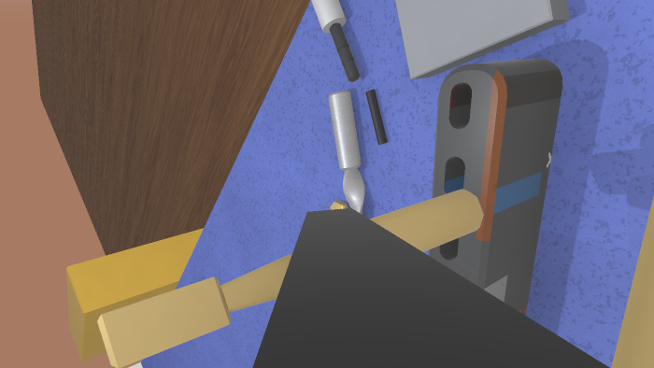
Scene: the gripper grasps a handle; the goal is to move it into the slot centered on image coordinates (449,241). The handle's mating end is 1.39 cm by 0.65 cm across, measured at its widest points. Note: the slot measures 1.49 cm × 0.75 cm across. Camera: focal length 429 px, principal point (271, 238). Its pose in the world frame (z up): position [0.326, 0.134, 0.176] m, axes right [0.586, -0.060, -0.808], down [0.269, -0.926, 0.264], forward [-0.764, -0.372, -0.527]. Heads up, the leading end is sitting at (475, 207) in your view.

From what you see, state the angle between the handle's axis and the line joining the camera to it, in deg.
37.6°
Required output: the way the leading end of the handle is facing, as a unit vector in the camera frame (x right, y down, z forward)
[0.85, -0.26, 0.46]
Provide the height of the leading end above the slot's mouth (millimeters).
9 mm
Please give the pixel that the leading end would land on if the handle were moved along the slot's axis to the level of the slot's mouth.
(491, 200)
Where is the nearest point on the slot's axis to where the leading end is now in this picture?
(433, 248)
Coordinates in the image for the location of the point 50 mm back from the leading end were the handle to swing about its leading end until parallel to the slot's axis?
(367, 251)
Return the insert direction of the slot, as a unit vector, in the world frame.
[0.00, 0.00, -1.00]
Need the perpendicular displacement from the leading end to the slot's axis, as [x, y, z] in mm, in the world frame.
[-13.5, -18.7, 0.0]
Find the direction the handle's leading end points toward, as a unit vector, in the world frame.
[0.08, 0.02, -1.00]
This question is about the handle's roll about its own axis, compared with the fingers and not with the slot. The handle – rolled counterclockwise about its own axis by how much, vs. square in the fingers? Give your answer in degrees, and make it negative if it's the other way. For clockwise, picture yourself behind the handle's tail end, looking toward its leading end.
28.0
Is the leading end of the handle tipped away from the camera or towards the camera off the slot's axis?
Towards
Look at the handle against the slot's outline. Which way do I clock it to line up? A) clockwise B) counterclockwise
A
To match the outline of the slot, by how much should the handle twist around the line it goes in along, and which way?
Clockwise, 28.0°.
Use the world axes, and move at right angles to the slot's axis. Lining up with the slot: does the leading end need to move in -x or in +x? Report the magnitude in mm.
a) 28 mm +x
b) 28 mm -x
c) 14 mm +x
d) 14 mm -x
d
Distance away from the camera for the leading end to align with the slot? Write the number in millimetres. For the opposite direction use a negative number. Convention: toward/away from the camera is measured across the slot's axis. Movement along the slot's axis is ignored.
22
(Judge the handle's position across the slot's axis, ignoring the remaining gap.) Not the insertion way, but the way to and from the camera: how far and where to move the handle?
22 mm farther from the camera
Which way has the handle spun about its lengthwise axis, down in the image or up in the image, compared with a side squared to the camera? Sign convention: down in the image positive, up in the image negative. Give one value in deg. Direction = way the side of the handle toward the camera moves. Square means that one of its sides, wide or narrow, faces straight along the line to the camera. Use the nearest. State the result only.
2.6
